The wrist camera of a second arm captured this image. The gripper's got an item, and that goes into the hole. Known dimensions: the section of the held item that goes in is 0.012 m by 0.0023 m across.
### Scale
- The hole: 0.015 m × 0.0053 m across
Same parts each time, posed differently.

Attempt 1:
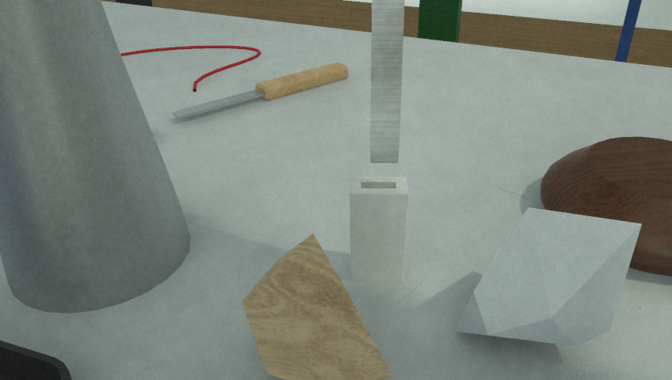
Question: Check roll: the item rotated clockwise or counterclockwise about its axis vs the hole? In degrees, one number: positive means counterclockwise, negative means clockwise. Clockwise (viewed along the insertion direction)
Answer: -1
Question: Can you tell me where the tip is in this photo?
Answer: x=384, y=162
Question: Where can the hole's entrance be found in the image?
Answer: x=378, y=185
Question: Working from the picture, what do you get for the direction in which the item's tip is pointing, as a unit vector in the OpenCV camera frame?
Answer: [0.01, 0.92, 0.39]
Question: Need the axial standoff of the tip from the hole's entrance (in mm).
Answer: 11 mm

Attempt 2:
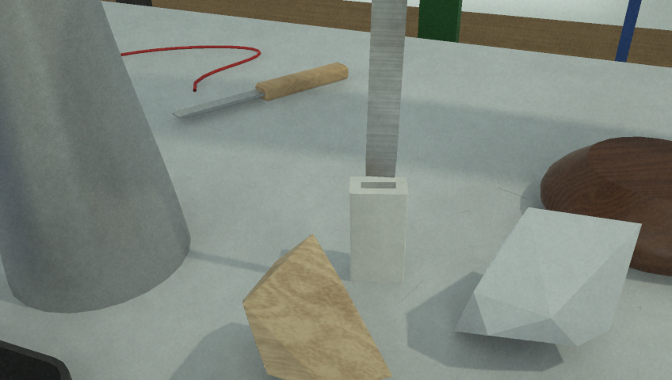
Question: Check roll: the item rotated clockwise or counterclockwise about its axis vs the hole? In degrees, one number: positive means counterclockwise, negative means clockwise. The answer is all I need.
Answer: -4
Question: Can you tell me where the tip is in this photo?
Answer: x=380, y=176
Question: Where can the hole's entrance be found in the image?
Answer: x=378, y=185
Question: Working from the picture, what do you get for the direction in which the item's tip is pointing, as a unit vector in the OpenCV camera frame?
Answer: [-0.01, 0.88, 0.47]
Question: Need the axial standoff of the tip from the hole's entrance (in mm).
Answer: 11 mm
